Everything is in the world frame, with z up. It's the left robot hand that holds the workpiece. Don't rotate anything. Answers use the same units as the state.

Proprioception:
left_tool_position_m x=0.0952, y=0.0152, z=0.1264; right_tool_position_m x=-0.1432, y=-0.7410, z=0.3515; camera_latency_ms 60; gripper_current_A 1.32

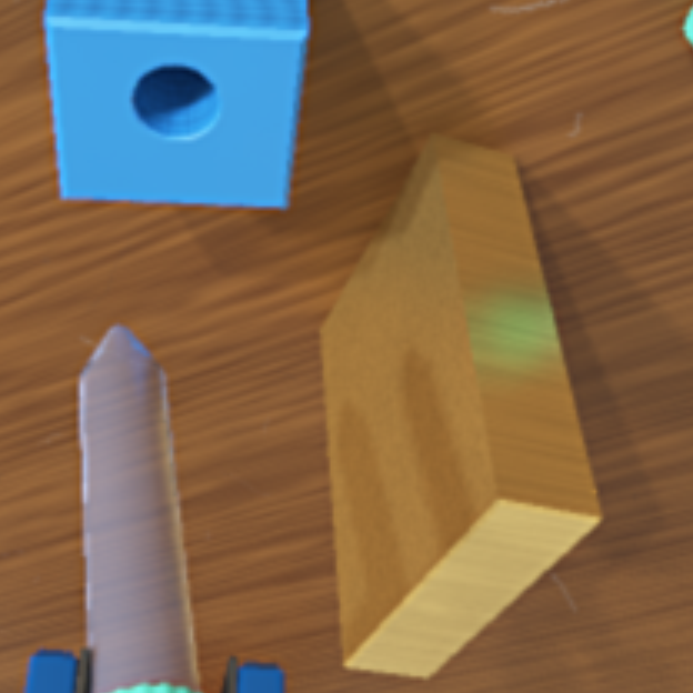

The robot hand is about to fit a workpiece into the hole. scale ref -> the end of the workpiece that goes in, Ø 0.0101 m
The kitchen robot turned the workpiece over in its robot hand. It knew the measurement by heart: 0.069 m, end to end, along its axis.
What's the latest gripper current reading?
1.32 A

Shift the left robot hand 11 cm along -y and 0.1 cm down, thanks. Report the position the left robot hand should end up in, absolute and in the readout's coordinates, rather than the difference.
x=0.0952, y=-0.0948, z=0.1254

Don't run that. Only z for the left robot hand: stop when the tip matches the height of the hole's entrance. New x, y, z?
x=0.0952, y=0.0152, z=0.0832
